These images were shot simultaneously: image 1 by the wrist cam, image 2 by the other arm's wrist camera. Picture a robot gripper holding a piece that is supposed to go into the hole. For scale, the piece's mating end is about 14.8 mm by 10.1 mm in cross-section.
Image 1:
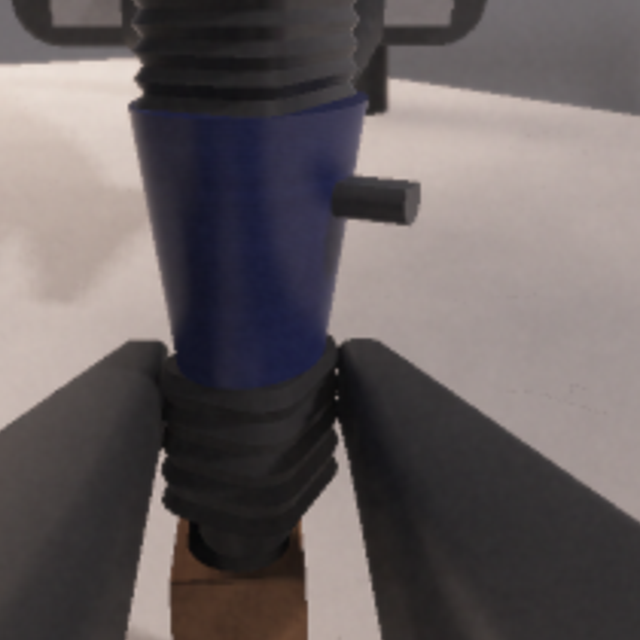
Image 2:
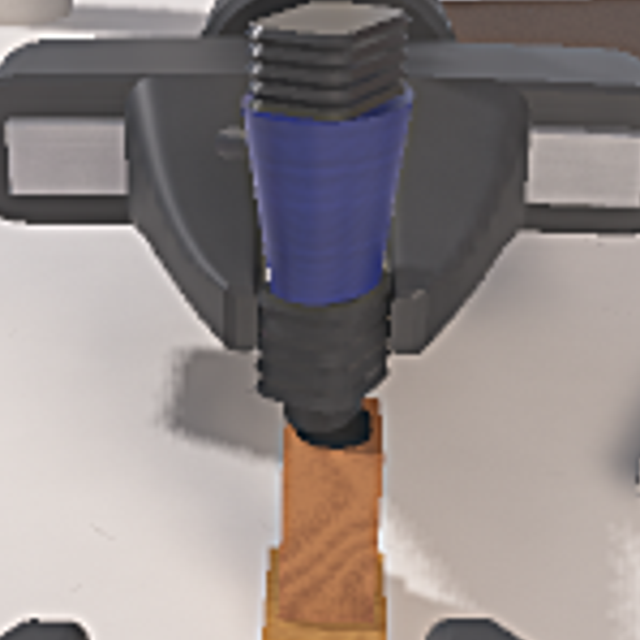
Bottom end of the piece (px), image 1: (252, 523)
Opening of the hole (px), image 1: (239, 527)
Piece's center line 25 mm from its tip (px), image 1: (252, 327)
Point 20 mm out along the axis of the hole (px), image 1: (234, 375)
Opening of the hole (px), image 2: (333, 423)
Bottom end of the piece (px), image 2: (323, 413)
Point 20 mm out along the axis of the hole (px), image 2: (338, 304)
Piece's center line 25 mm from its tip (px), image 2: (326, 262)
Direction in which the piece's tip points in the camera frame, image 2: [0.00, 0.88, 0.47]
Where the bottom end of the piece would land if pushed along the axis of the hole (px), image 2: (322, 420)
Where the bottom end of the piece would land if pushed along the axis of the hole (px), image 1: (253, 532)

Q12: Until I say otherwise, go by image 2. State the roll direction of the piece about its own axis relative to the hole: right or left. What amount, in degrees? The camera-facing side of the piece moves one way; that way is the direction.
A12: 27 deg left

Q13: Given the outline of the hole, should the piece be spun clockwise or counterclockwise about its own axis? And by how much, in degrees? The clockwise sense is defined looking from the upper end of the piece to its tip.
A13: 27 deg counterclockwise

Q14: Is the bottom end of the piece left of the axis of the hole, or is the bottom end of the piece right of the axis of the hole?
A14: Left

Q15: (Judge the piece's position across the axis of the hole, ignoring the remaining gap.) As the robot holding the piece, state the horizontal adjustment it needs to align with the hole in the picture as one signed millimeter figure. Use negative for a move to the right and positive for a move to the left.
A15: -1.7 mm

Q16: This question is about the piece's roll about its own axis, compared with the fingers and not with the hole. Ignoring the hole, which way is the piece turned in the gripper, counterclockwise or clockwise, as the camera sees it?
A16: It's turned clockwise in the gripper.

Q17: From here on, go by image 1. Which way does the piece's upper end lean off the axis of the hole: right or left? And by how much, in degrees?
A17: 1 deg right
